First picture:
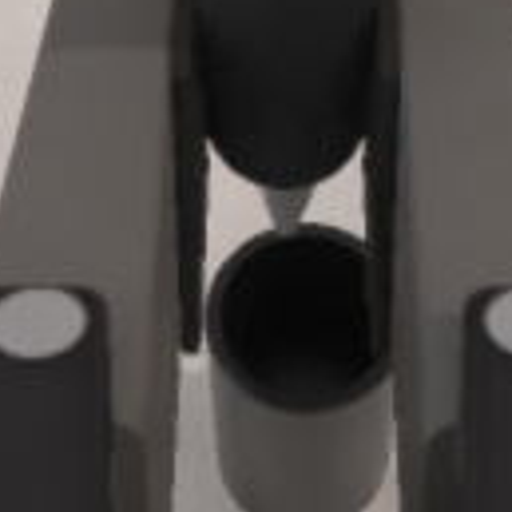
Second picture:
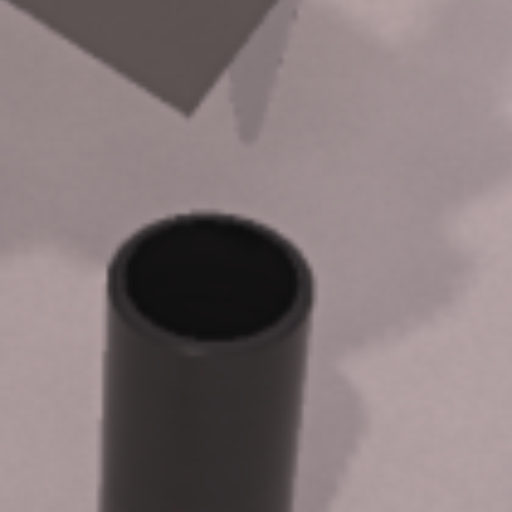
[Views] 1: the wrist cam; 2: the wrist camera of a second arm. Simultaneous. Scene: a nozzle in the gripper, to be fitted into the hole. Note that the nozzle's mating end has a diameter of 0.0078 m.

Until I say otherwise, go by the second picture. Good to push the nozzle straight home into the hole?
Yes. It's lined up and straight, so guide it straight in.
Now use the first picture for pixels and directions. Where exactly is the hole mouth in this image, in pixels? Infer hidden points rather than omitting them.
(305, 314)
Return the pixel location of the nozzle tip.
(286, 227)
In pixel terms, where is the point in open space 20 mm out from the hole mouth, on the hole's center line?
(308, 215)
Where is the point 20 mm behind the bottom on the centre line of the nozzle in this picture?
(285, 109)
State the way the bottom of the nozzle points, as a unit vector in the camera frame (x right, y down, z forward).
[0.00, 0.48, 0.88]
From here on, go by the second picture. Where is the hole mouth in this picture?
(211, 280)
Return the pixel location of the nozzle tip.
(248, 136)
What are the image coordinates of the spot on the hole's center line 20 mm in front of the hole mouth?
(225, 81)
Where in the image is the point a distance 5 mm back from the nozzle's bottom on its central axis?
(252, 84)
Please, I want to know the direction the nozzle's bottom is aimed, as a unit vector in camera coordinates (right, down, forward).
[-0.06, 0.62, 0.78]
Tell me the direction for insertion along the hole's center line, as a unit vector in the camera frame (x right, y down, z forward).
[-0.06, 0.62, 0.78]
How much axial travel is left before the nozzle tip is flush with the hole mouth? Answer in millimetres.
14.0 mm
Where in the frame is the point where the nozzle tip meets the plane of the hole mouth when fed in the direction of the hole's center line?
(237, 273)
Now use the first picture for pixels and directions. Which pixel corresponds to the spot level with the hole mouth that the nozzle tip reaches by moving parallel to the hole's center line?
(286, 295)
